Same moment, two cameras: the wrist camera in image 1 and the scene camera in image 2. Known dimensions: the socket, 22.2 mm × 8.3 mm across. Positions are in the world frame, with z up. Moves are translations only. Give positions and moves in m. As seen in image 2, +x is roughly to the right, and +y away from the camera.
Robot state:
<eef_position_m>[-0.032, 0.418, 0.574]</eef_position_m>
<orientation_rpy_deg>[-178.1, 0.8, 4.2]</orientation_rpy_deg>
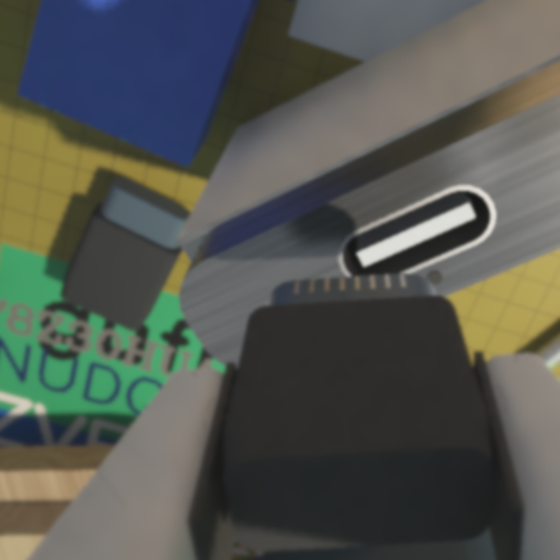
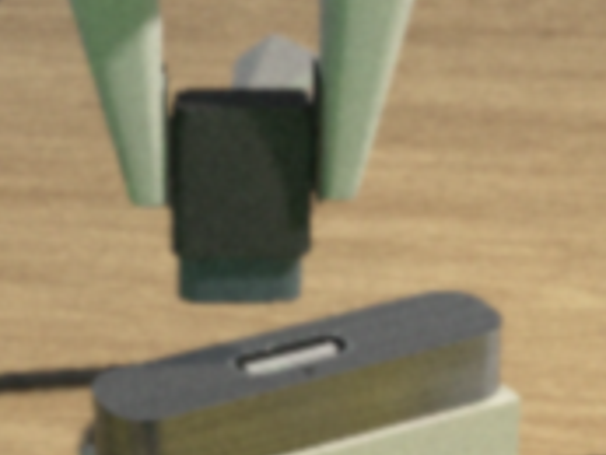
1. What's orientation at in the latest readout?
[-178.1, 0.8, 4.2]
